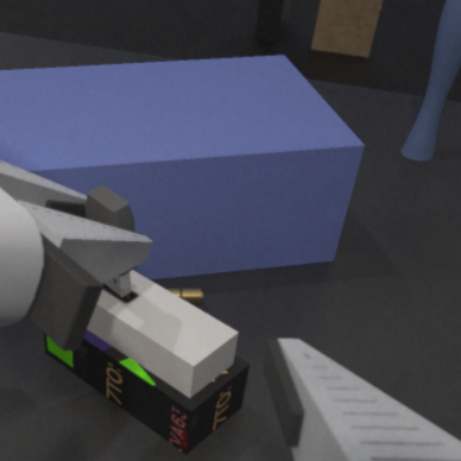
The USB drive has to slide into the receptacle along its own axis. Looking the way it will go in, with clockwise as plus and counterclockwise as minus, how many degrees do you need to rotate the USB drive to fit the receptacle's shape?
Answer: -7°
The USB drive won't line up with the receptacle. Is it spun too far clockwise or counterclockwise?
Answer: It's spun 7° too far clockwise.
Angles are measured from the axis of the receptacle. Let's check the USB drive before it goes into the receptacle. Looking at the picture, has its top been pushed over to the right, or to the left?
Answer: Left
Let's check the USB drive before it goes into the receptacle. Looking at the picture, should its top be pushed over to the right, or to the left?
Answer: Right
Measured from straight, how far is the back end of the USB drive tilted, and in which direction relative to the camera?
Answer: 5°, toward the camera
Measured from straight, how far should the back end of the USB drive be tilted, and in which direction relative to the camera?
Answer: 5°, away from the camera
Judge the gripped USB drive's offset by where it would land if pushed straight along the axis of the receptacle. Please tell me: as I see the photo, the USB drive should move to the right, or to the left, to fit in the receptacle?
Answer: To the right
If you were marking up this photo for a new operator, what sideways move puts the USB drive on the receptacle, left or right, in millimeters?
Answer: Right, 0.9 mm
